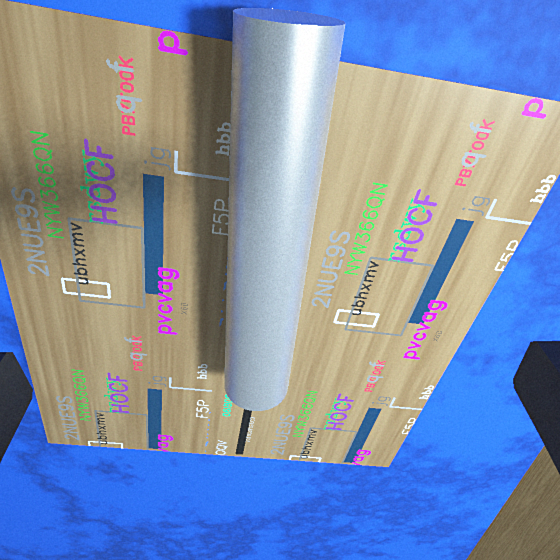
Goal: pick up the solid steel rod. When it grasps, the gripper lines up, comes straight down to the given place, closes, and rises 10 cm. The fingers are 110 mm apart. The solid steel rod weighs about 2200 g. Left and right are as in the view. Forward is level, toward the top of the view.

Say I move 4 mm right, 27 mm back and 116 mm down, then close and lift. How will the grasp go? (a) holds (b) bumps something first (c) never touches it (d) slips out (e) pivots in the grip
d

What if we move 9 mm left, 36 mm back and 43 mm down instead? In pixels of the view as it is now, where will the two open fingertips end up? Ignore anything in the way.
(89, 346) and (405, 339)

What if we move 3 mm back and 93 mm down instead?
(131, 194) and (410, 190)

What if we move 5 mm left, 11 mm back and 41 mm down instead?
(78, 293) and (433, 287)

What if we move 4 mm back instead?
(29, 383) and (515, 373)

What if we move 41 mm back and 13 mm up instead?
(58, 522) and (491, 511)
